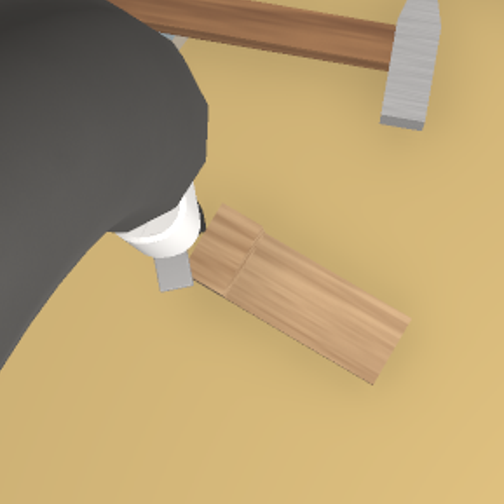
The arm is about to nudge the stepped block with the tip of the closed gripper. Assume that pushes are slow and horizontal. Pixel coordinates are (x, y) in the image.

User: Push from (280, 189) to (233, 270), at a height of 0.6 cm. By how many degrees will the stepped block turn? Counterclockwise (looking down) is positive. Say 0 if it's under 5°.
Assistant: 32
